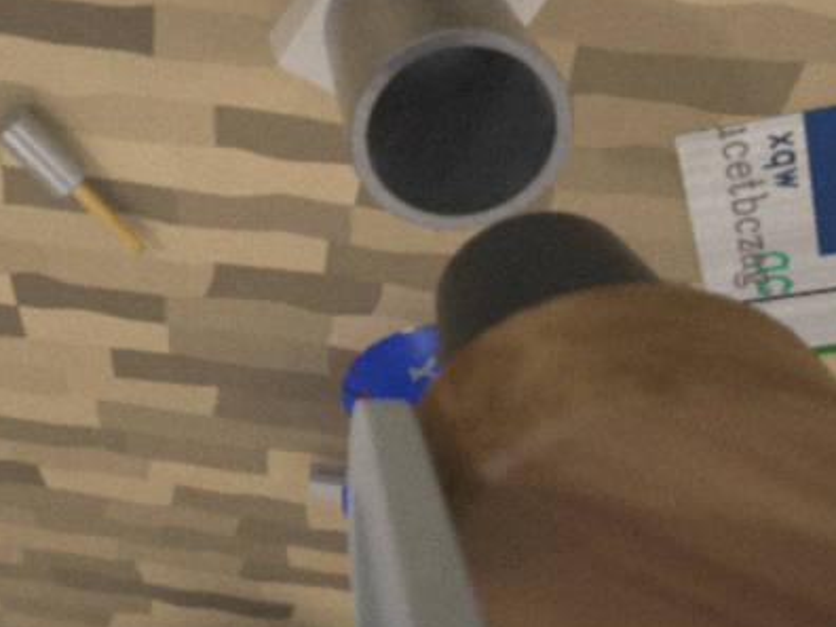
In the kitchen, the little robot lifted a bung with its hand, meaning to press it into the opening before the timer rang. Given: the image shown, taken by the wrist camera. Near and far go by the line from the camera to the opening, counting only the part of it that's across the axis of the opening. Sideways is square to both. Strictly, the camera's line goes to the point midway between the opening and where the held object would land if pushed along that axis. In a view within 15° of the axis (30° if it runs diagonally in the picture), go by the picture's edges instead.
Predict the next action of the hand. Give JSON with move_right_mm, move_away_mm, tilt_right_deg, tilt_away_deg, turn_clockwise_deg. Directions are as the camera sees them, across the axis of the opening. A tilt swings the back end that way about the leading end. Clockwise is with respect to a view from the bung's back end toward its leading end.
{"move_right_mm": 0.0, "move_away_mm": 0.0, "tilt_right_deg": 0, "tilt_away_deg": 0, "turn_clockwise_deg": 0}
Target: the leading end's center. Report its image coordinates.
[537, 299]
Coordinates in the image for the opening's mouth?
[461, 134]
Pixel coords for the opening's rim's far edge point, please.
[495, 208]
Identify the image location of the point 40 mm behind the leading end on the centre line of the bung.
[661, 571]
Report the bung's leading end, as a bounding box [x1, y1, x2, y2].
[435, 211, 641, 381]
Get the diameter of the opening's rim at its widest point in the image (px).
194 px
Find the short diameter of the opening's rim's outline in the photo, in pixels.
167 px
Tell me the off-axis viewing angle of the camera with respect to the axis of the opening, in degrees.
29 deg
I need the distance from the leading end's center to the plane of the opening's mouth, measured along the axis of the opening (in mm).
46 mm
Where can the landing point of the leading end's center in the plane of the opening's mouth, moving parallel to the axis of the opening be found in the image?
[461, 134]
